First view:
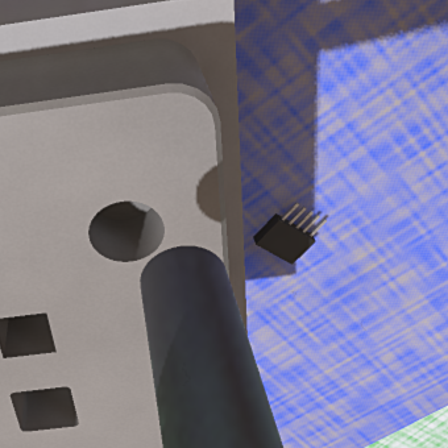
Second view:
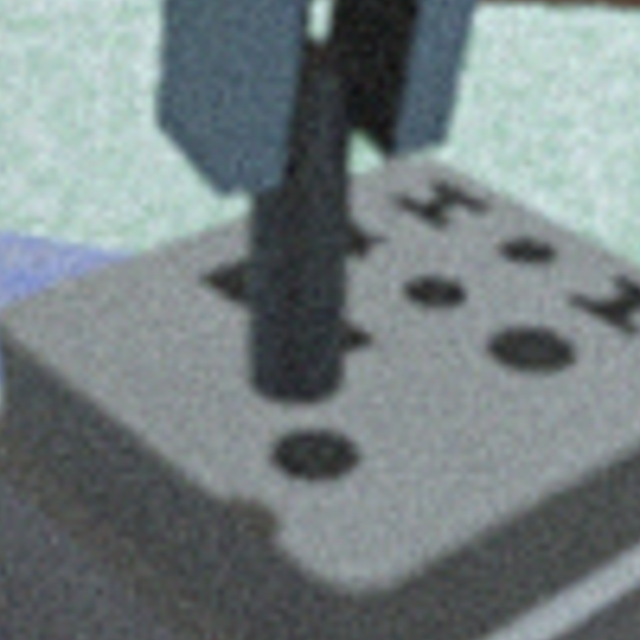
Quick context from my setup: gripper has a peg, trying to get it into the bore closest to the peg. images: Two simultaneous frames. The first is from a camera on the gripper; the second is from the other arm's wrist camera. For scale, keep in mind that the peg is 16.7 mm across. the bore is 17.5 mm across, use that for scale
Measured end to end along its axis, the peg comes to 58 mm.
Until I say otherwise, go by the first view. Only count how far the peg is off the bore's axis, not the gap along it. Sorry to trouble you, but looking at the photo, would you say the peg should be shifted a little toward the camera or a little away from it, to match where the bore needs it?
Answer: away
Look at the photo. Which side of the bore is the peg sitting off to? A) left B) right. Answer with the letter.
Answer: B
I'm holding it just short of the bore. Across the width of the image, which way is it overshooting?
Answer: To the right.
